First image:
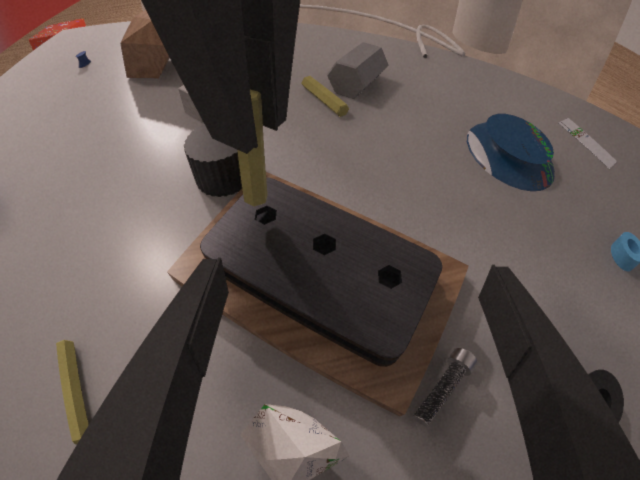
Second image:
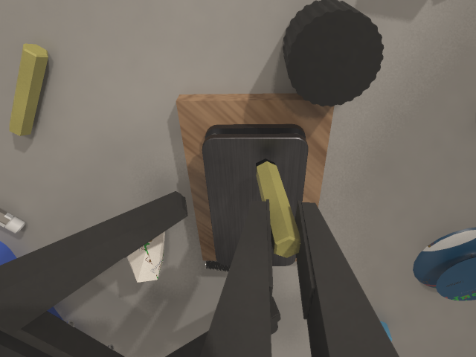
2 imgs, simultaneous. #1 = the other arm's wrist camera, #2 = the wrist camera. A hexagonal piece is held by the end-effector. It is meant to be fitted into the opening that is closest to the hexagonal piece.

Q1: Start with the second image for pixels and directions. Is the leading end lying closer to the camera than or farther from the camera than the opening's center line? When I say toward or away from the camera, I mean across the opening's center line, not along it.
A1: Closer
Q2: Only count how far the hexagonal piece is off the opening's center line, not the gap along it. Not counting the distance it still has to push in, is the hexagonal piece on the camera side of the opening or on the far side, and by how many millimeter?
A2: On the camera side, 4.3 mm.
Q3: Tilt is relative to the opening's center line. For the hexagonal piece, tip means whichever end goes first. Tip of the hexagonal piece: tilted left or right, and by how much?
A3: Left by 8°
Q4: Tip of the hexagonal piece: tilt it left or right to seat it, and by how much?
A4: Right by 8°
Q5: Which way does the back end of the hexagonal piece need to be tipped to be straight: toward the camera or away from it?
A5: The back end needs to be tipped away from the camera.
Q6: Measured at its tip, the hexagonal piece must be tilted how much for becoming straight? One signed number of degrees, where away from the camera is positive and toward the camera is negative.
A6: -2°
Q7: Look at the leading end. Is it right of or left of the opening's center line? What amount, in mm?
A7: 0.3 mm right
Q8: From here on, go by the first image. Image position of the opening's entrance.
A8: (265, 214)
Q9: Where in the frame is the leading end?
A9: (256, 199)
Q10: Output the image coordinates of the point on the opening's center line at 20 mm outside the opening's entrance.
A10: (260, 185)
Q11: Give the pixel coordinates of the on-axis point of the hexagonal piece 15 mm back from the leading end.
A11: (253, 172)
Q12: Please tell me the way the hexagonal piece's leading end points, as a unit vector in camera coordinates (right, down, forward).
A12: [-0.04, 0.66, 0.75]
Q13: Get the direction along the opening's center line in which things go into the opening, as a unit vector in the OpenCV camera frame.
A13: [-0.01, 0.56, 0.83]
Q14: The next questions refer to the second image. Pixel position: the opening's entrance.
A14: (265, 167)
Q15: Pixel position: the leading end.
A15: (266, 170)
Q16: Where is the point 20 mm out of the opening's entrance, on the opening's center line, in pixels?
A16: (266, 192)
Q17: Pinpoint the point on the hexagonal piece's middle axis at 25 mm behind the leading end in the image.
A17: (275, 202)
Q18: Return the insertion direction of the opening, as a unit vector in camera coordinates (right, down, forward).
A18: [0.03, -0.61, 0.79]
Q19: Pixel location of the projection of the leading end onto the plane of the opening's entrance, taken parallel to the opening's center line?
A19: (265, 160)
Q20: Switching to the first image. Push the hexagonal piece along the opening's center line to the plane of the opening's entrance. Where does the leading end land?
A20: (258, 211)
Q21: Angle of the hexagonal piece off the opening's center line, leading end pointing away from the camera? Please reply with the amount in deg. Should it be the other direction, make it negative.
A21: -7
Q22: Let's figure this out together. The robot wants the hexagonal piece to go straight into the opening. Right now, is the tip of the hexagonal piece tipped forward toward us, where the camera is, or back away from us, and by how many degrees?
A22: Forward toward us, 7 degrees.
